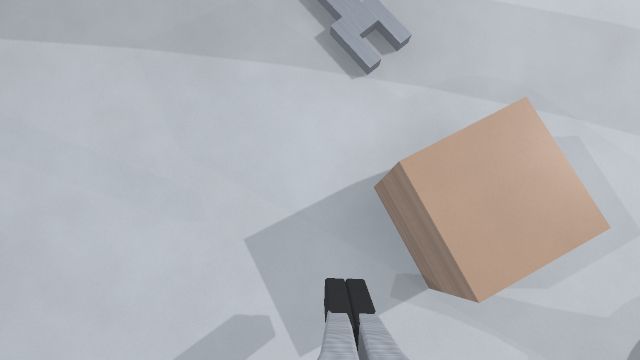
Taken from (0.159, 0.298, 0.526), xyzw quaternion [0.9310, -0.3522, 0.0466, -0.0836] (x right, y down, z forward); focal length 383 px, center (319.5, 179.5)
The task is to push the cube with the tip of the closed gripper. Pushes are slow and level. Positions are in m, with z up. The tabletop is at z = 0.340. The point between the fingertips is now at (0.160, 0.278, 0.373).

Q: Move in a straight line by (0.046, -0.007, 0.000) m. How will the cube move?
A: It slides along with almost no turn.

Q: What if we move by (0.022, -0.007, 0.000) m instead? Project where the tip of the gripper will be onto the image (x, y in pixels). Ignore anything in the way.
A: (396, 266)

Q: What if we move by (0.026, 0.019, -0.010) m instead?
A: (357, 214)
